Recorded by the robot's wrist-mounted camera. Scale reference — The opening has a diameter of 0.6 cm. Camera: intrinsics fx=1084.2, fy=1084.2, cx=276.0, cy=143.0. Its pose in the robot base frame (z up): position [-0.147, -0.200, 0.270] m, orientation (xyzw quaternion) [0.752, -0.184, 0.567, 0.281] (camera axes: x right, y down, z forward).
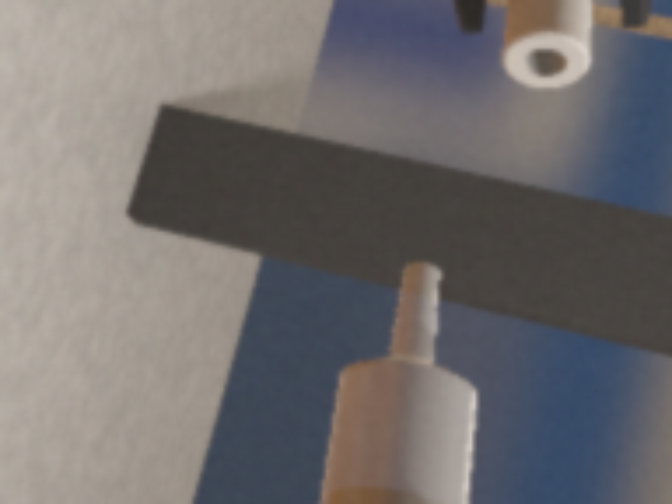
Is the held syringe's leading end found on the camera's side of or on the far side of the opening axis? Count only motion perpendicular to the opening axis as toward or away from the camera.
Far side
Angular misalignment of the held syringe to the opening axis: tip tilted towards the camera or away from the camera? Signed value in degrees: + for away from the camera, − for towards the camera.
-3
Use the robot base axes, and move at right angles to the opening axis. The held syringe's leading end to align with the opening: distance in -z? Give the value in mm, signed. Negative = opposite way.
-13
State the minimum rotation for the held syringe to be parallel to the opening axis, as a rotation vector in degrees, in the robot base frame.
[0, -1, -3]
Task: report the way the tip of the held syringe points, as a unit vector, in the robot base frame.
[0.94, 0.31, -0.11]
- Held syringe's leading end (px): (421, 270)
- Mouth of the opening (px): (545, 62)
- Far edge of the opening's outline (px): (543, 76)
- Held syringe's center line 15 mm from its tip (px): (408, 384)
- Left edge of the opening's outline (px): (523, 60)
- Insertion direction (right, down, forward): [0.19, -0.80, 0.57]
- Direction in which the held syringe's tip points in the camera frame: [0.18, -0.83, 0.53]
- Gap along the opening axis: 33 mm
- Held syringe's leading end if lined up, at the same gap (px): (532, 271)
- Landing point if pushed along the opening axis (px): (448, 68)
